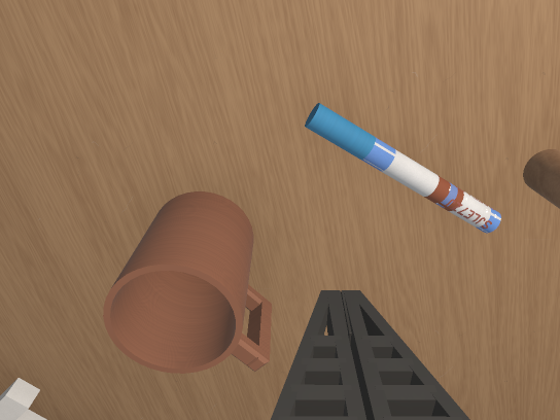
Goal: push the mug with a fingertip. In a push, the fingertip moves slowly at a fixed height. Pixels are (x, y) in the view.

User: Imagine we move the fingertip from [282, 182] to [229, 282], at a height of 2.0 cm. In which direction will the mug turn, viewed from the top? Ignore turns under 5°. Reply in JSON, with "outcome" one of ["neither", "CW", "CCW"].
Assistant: {"outcome": "CW"}
